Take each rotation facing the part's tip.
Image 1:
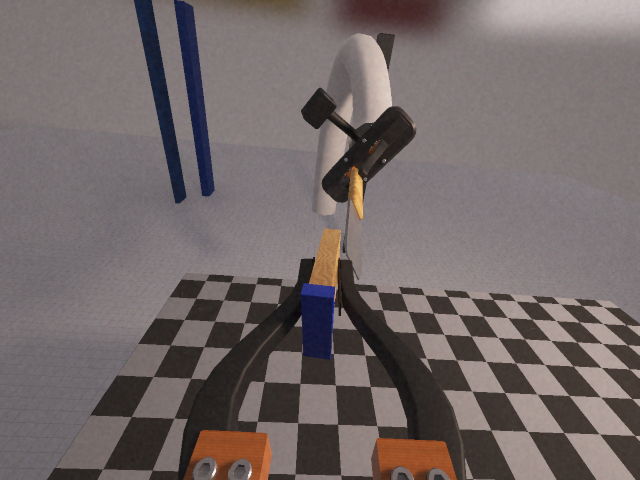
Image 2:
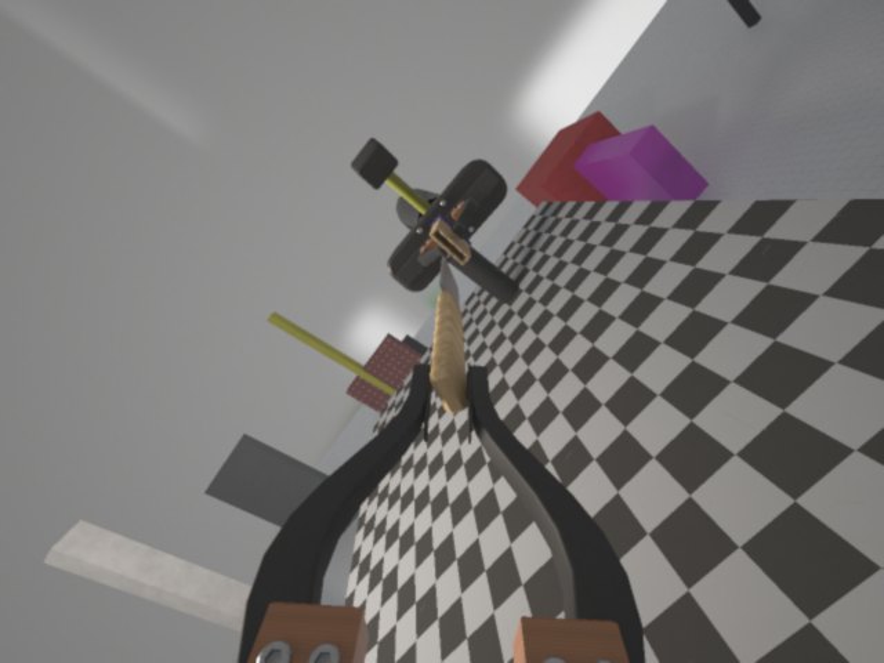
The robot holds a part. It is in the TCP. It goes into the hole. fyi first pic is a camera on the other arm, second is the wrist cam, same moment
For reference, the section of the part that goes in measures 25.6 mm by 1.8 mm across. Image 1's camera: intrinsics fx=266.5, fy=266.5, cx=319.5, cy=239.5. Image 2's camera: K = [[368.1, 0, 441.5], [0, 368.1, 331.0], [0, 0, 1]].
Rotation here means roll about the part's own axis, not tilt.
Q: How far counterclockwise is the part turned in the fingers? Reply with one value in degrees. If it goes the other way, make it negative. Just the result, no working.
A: -25
